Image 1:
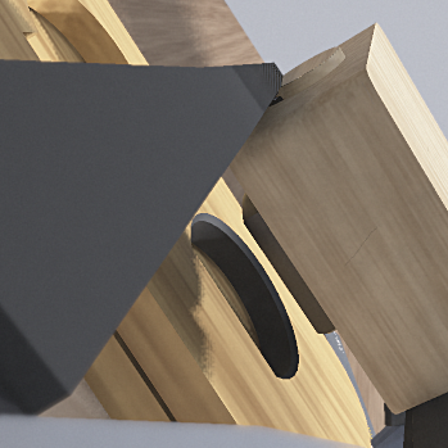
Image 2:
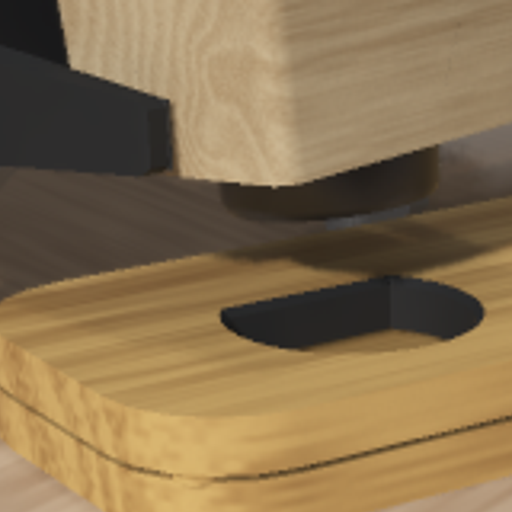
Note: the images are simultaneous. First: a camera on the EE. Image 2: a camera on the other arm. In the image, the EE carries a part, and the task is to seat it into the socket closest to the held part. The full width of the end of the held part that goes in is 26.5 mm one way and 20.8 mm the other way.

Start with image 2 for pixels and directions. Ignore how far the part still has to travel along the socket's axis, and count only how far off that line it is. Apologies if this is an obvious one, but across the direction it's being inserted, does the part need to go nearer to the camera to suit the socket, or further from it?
nearer
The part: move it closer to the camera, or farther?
Closer
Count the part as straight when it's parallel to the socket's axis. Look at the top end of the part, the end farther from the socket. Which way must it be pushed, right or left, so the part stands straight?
Right
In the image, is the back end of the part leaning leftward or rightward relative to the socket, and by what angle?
Leftward, 5°
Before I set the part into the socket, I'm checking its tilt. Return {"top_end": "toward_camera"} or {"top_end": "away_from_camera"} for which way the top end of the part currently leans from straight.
{"top_end": "away_from_camera"}
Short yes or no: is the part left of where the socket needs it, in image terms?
Yes
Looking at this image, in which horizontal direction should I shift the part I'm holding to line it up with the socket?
To the right.
